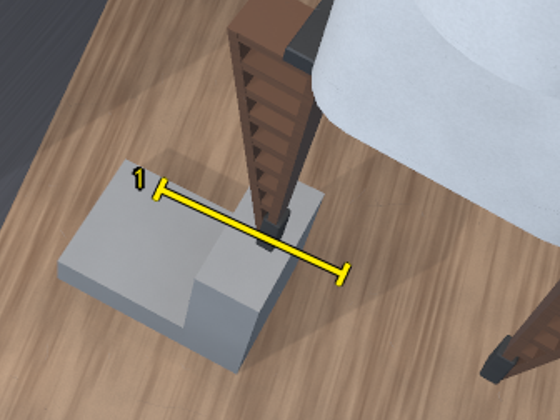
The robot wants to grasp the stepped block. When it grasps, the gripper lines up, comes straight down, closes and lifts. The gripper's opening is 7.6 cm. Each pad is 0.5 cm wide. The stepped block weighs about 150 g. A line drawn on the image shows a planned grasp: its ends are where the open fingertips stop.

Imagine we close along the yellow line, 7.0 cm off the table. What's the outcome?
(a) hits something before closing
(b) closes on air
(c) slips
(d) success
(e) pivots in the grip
b
